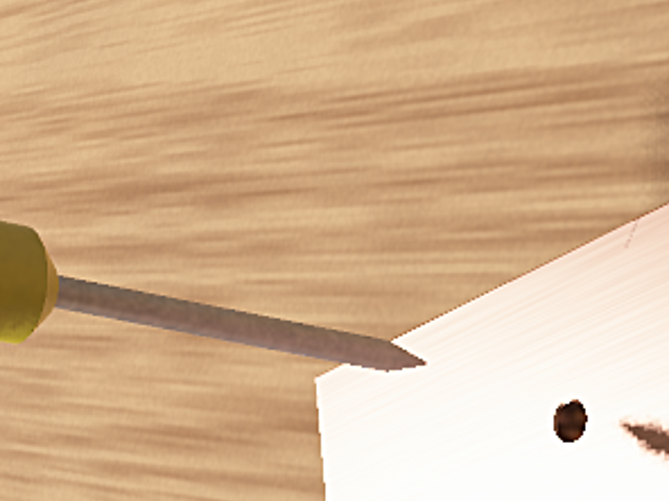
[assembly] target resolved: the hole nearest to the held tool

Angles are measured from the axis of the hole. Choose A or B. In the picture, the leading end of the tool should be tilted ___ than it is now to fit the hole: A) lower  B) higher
A

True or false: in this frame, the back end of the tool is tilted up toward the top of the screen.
False

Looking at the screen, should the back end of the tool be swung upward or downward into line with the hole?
upward

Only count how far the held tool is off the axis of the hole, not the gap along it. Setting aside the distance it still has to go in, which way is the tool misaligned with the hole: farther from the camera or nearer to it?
Farther

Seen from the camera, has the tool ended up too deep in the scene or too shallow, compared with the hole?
Too deep

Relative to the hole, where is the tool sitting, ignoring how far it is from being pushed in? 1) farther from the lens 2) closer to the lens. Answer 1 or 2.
1
